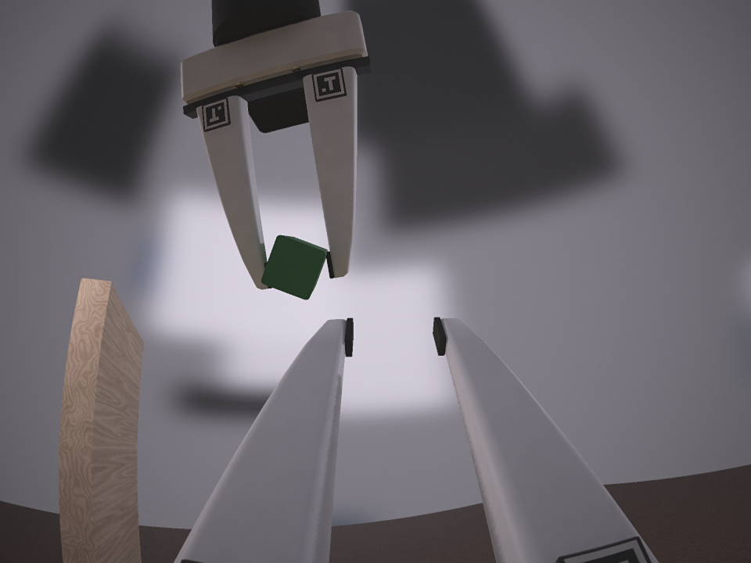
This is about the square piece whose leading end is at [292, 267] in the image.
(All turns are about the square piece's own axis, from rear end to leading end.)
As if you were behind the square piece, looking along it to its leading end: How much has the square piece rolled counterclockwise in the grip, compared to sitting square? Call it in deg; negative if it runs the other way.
31
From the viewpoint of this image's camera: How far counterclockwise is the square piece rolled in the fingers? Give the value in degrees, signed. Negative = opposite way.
-31
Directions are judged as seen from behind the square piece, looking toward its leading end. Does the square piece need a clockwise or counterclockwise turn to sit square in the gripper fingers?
Clockwise
